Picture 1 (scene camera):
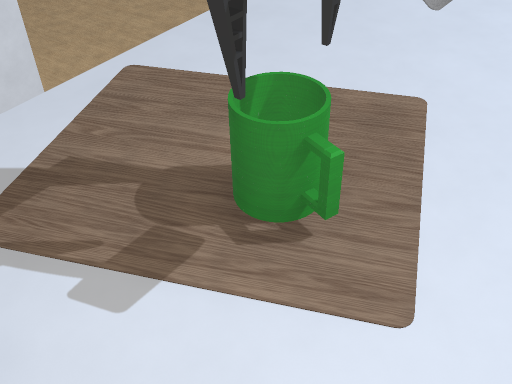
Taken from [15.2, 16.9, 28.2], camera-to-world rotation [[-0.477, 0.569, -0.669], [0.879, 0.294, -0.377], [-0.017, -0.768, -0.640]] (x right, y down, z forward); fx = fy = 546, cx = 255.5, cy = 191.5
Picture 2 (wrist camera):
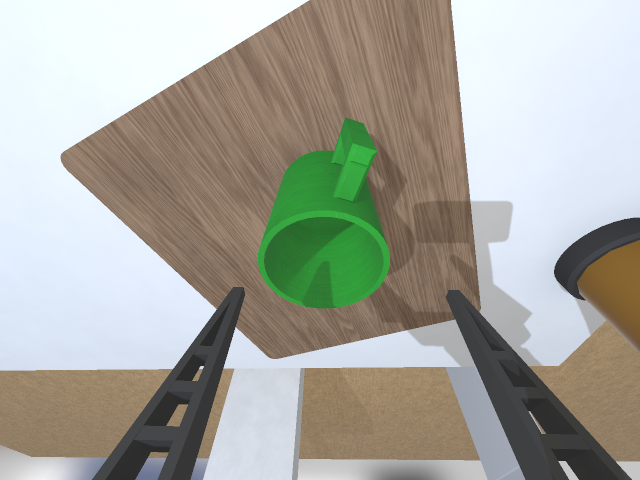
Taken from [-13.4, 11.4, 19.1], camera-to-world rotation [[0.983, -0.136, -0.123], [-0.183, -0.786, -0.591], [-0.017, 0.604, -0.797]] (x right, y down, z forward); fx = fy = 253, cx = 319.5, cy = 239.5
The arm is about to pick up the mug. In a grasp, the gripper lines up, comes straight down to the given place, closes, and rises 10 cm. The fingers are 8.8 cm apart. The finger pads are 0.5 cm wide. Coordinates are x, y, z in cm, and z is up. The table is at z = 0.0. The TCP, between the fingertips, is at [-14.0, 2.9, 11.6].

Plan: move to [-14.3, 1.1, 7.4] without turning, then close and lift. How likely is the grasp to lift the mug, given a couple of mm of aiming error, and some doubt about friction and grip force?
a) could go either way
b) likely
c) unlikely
a

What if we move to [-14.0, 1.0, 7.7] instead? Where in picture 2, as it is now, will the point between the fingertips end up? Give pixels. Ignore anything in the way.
[345, 263]

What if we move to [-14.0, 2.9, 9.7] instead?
[341, 262]

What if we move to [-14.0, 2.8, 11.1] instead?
[344, 283]

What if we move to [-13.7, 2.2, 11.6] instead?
[353, 301]

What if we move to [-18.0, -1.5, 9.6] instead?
[287, 321]

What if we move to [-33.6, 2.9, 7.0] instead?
[52, 271]

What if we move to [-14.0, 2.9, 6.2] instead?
[339, 223]

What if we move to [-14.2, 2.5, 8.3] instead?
[337, 250]
